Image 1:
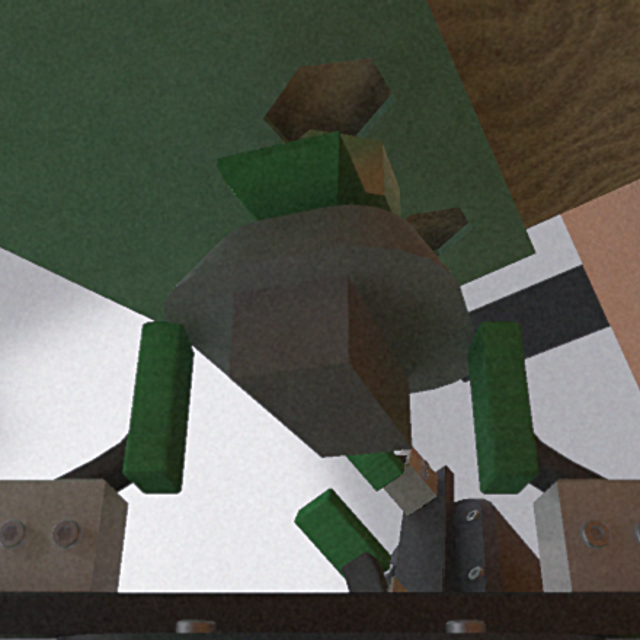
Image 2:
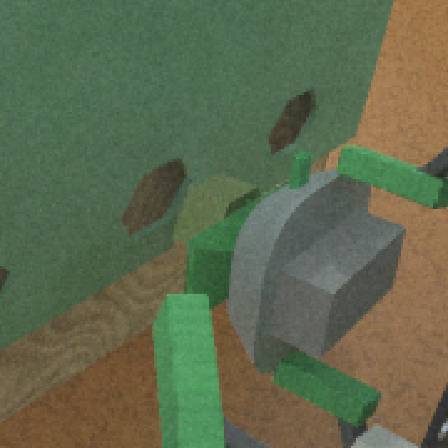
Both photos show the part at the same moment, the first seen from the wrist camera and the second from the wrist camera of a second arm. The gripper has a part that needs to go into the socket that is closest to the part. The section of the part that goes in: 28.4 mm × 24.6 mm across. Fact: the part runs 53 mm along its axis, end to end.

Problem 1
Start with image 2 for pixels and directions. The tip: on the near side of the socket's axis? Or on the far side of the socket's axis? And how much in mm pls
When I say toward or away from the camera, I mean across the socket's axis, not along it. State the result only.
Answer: 2 mm to the near side
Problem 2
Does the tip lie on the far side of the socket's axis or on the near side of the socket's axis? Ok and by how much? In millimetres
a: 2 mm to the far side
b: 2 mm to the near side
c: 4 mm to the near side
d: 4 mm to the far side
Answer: b
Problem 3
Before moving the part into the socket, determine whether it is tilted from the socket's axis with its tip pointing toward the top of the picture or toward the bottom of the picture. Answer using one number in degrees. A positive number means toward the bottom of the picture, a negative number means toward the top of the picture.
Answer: 13
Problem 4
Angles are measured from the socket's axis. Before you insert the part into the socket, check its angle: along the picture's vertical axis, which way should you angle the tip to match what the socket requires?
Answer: Up
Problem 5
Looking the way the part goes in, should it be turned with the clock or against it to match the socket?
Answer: Against it
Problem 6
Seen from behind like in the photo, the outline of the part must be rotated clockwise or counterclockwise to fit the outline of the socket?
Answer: counterclockwise
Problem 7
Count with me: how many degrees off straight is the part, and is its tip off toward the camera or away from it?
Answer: 4 degrees, away from the camera.
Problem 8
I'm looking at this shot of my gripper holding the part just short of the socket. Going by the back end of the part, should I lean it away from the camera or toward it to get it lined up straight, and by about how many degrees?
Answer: Away from the camera, 4°
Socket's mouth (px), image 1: (330, 109)
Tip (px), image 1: (332, 173)
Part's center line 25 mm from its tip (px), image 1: (332, 279)
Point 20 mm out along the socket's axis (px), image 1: (354, 184)
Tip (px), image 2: (200, 218)
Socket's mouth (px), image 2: (157, 199)
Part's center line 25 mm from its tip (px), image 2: (275, 250)
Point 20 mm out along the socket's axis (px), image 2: (205, 237)
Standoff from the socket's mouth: 16 mm
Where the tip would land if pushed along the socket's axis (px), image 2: (161, 188)
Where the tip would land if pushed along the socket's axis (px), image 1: (313, 113)
